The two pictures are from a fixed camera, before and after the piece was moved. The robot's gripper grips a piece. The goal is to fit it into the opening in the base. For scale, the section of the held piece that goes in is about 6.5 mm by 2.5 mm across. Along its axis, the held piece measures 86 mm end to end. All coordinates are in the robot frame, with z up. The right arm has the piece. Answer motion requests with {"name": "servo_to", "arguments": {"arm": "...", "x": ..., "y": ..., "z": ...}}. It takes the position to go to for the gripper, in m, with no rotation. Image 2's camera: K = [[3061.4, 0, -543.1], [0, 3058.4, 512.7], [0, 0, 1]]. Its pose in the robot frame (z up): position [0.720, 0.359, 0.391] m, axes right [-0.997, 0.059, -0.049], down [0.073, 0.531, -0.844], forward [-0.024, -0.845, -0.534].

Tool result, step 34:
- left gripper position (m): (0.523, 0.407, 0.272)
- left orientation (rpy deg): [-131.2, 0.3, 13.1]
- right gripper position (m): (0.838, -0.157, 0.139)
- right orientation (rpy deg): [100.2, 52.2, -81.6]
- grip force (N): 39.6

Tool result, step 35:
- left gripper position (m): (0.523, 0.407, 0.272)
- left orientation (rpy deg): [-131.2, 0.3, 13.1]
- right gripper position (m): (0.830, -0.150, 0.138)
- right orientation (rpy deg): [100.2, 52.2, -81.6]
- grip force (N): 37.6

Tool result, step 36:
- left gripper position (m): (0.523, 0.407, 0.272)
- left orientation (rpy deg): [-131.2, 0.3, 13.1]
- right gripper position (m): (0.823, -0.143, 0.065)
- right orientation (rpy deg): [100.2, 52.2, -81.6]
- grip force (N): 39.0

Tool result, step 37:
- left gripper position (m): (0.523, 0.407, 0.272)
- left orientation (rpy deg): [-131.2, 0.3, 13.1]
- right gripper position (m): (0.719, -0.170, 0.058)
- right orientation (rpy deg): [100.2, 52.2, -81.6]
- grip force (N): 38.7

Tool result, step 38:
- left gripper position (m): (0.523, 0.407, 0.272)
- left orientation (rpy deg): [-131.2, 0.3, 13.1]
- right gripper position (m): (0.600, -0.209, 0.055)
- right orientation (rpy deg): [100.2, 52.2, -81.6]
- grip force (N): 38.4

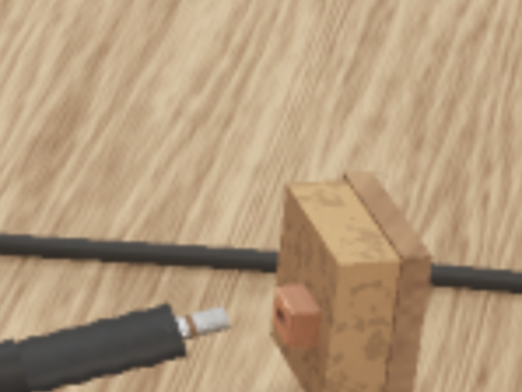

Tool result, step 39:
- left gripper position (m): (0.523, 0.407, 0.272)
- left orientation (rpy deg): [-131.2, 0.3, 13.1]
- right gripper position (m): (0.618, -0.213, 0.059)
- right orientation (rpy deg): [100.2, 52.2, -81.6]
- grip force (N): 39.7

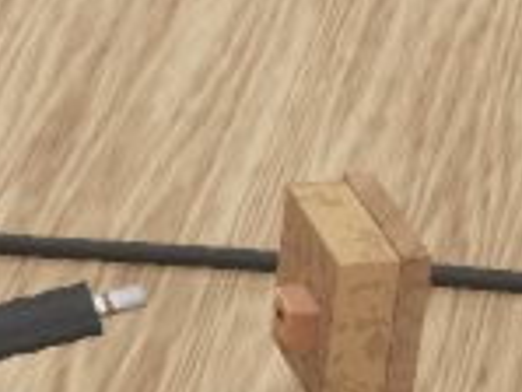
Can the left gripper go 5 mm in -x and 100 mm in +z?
{"name": "servo_to", "arguments": {"arm": "left", "x": 0.518, "y": 0.407, "z": 0.372}}
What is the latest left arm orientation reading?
[-131.2, 0.3, 13.1]
